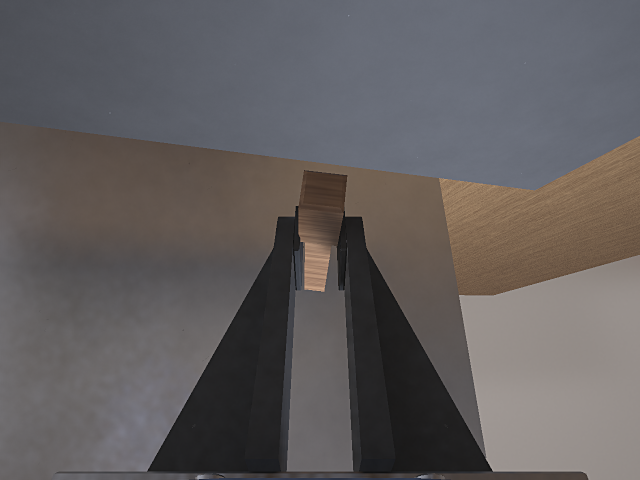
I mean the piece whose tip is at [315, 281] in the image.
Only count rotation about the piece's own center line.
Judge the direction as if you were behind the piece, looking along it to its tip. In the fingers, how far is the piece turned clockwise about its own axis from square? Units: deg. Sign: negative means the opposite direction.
6

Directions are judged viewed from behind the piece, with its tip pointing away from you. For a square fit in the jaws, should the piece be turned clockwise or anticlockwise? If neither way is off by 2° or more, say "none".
Anticlockwise
